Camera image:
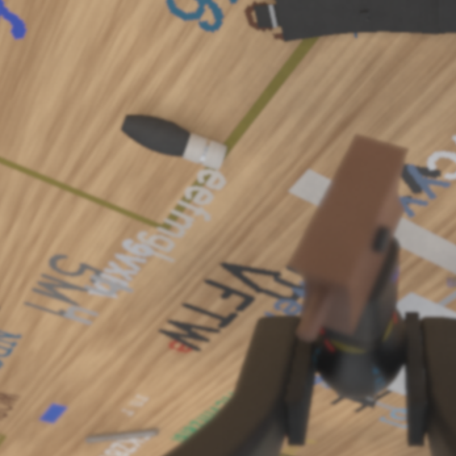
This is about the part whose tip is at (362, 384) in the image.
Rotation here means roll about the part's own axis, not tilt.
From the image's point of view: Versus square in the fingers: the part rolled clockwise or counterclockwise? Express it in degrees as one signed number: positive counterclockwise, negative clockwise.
-19
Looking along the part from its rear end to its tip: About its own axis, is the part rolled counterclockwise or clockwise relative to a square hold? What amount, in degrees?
clockwise, 19°
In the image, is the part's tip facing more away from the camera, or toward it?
away
